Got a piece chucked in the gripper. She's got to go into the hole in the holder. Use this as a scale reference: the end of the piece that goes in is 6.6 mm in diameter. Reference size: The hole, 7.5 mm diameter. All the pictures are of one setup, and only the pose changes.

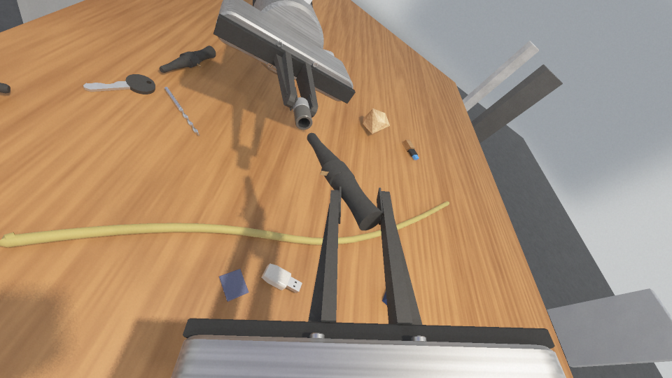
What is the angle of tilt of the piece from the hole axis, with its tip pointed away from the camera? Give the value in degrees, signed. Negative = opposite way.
0
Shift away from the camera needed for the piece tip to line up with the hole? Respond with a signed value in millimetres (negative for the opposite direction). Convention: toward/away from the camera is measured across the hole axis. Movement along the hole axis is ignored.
-4
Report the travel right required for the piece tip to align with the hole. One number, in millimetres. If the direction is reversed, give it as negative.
-3
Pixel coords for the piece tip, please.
[310, 136]
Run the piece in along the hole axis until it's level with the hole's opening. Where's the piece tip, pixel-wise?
[308, 127]
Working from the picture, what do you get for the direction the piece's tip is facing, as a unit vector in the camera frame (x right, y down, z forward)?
[-0.44, -0.66, 0.60]

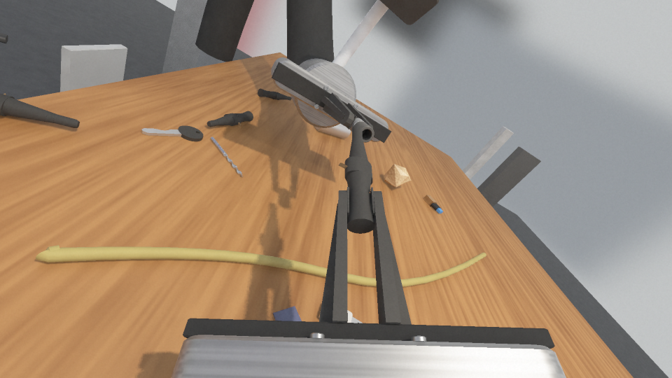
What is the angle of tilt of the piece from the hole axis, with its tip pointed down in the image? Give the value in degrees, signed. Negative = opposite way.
-21
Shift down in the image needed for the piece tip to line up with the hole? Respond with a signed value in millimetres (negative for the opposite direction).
6
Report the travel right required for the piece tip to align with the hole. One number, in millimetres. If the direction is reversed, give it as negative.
8
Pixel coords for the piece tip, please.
[356, 127]
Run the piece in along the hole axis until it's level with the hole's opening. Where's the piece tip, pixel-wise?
[356, 127]
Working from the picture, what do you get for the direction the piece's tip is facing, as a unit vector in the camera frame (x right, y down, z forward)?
[0.03, -0.77, 0.64]

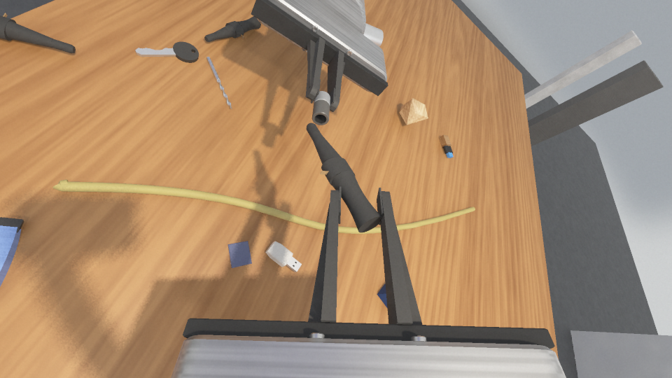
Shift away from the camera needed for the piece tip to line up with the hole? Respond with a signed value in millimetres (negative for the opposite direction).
4
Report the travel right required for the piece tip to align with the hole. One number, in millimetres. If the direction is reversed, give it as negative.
6
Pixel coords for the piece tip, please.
[310, 126]
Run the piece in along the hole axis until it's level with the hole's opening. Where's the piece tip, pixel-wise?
[311, 112]
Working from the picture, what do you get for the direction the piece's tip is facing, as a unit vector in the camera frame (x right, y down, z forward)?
[-0.44, -0.76, 0.49]

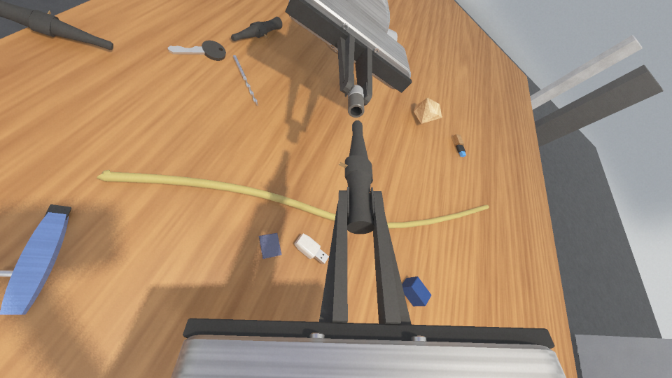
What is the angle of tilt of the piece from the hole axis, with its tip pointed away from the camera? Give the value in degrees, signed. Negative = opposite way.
0
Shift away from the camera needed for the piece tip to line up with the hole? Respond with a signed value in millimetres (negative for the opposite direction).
3
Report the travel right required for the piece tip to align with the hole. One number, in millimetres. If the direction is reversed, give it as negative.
0
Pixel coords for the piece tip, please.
[357, 123]
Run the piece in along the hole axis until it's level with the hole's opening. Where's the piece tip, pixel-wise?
[356, 107]
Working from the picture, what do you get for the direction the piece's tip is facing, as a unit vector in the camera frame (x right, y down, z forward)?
[0.03, -0.81, 0.58]

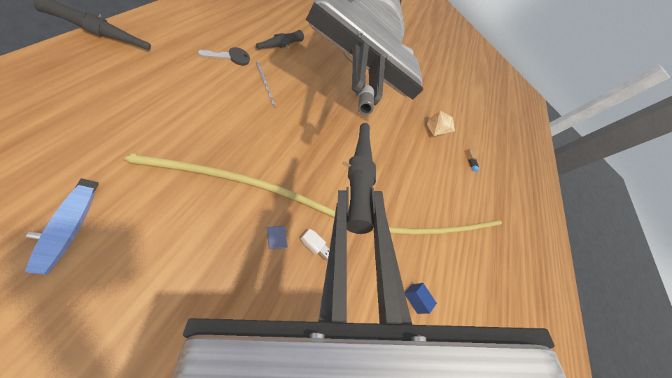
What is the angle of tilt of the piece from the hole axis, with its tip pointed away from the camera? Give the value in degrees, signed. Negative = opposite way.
-2
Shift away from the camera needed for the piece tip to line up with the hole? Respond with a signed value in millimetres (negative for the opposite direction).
5
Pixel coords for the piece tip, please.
[364, 125]
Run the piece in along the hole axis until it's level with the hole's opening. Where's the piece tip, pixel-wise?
[366, 102]
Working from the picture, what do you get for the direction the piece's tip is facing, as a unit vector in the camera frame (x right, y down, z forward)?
[0.10, -0.79, 0.61]
